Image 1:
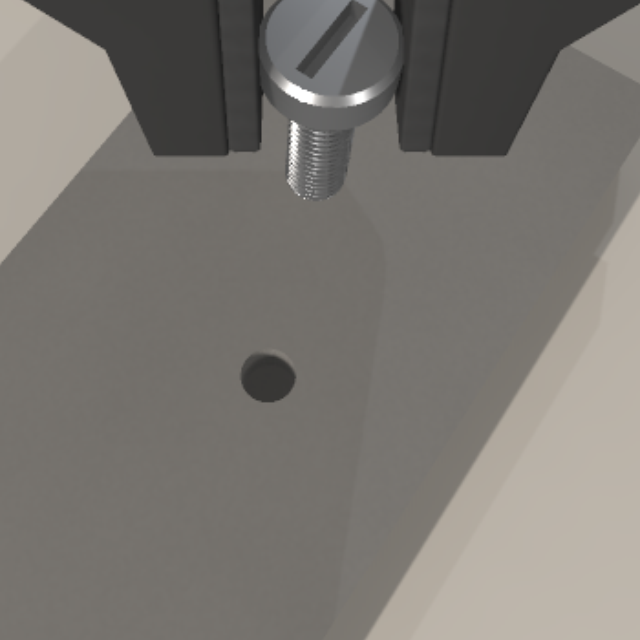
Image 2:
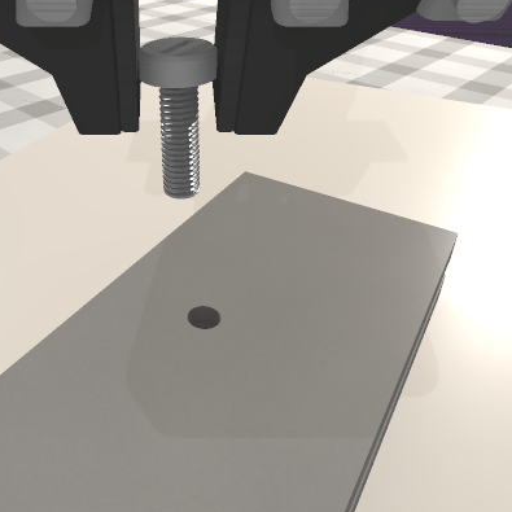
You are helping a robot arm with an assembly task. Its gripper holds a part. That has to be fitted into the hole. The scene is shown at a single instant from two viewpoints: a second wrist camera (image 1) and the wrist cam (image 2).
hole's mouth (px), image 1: (268, 375)
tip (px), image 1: (315, 174)
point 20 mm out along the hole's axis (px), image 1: (261, 315)
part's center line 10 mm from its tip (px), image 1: (323, 113)
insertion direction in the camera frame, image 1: [0.00, 0.37, 0.93]
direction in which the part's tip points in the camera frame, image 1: [-0.04, 0.37, 0.93]
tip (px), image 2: (181, 190)
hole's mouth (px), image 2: (203, 317)
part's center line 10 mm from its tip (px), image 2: (179, 121)
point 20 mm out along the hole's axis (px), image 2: (208, 220)
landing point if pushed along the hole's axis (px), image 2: (178, 354)
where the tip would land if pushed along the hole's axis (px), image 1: (311, 298)
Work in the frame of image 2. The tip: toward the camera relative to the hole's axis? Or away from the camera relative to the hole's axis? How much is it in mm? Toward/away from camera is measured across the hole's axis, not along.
toward, 9.0 mm
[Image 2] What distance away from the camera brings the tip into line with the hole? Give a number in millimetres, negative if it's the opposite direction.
9.0
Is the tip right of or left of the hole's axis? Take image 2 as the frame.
left
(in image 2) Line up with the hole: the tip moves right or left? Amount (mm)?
right, 4.1 mm
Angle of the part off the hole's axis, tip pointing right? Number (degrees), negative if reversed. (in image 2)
2.4
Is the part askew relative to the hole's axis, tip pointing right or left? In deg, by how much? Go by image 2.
right, 2.4°
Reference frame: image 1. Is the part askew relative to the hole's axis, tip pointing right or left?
left
